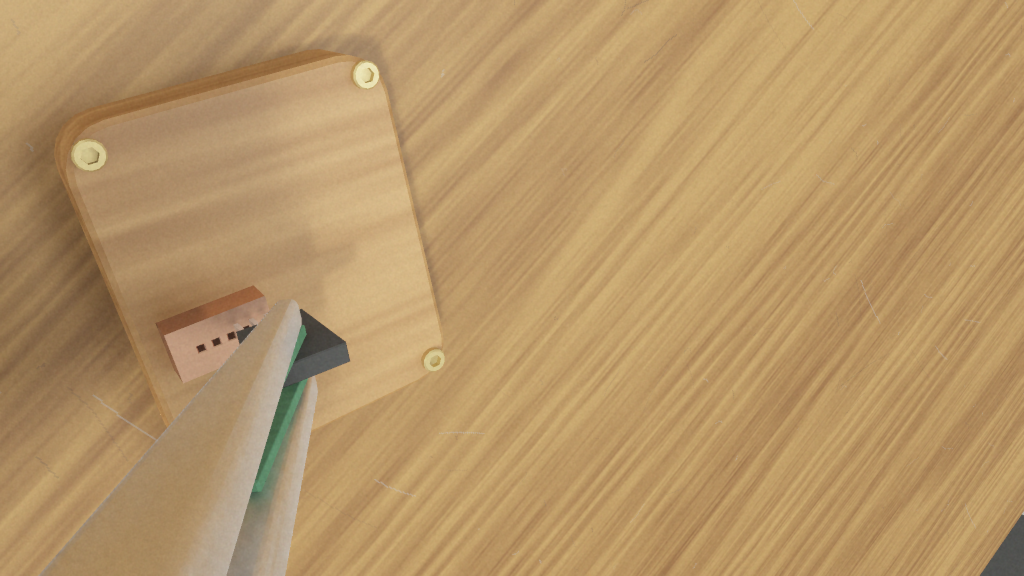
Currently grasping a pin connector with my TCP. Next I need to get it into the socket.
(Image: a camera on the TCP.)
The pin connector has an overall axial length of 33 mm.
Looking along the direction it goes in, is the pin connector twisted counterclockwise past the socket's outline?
No.
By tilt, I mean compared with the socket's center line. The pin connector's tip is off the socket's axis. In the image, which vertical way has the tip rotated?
Down
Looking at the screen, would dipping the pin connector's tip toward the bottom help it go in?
No
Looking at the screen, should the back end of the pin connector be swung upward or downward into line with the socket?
downward
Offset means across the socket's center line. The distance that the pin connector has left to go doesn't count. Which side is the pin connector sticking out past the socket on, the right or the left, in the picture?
right
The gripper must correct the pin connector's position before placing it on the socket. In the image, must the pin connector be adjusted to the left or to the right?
To the left
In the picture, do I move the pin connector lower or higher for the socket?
Move it lower in the picture.
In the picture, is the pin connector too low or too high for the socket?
It's too high in the picture.
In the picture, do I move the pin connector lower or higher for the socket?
Move it lower in the picture.
